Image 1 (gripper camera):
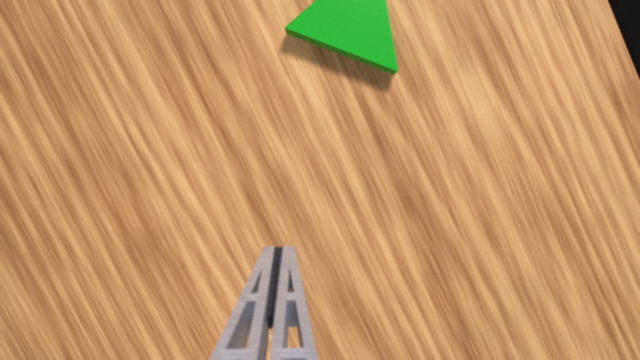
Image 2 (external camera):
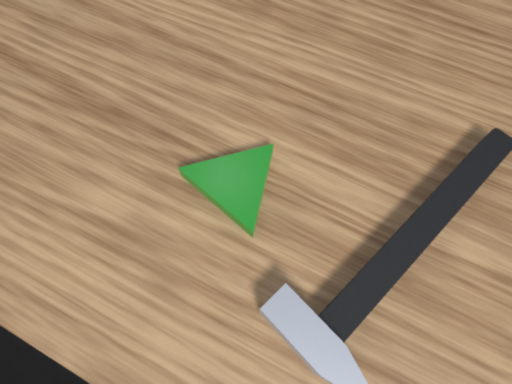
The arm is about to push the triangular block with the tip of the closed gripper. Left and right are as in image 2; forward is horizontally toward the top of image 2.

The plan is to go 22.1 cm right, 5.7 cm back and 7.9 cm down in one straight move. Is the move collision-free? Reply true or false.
true
